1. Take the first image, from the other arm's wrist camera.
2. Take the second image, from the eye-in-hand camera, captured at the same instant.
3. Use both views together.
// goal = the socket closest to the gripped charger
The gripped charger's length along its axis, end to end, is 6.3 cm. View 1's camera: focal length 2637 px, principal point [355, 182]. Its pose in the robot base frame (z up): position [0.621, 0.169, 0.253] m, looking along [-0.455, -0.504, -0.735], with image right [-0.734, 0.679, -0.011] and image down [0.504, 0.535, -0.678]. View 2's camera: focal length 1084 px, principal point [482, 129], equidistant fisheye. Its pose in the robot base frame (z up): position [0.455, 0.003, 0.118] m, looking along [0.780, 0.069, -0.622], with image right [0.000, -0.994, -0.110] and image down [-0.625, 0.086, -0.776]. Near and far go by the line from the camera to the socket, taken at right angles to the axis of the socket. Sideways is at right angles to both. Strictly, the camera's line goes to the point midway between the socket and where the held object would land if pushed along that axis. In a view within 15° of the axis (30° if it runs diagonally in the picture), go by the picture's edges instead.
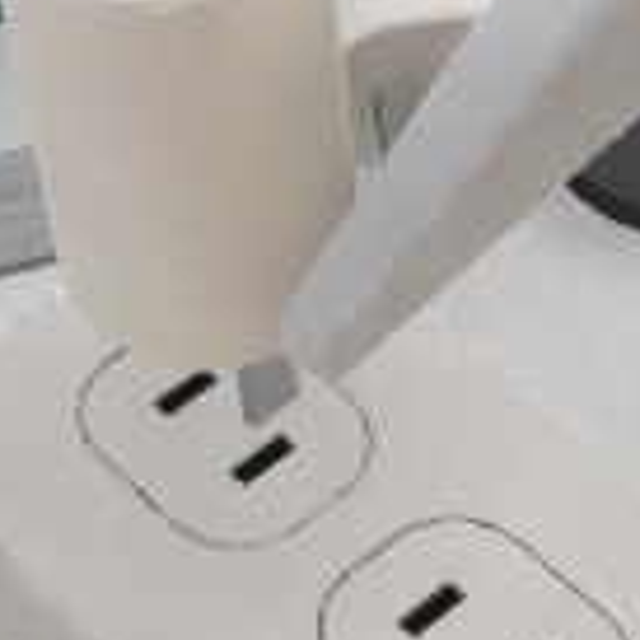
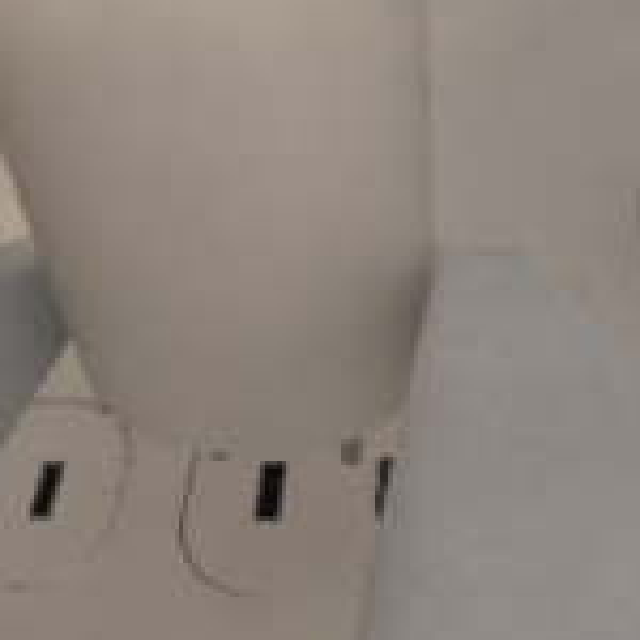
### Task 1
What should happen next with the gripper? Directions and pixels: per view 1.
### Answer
Tilt the gripped charger's tail end 4 degrees to the right and 5 degrees nearer to the camera, pivoting on its tip. Shift the gripped charger 1 mm to the left and 1 mm further from the camera. Then slide it straight in.
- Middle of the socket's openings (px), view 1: [224, 425]
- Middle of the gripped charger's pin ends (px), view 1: [232, 381]
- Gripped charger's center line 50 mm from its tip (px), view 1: [170, 12]
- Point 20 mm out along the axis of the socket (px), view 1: [214, 306]
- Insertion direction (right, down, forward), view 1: [0.01, 0.68, 0.73]
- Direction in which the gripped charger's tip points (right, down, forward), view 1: [0.08, 0.73, 0.67]
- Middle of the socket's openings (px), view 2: [329, 489]
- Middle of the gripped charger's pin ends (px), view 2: [288, 439]
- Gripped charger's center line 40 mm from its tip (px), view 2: [219, 109]
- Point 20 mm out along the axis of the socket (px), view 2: [281, 368]
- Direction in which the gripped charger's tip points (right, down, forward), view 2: [0.00, 0.78, 0.63]
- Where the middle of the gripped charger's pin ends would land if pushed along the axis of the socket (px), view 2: [310, 490]
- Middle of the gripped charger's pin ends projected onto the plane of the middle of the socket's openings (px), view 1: [236, 434]

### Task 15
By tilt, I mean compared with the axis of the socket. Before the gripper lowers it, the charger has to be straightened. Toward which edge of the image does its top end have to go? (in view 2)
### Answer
Left

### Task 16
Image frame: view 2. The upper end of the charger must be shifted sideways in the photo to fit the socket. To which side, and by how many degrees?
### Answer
Left, 6°
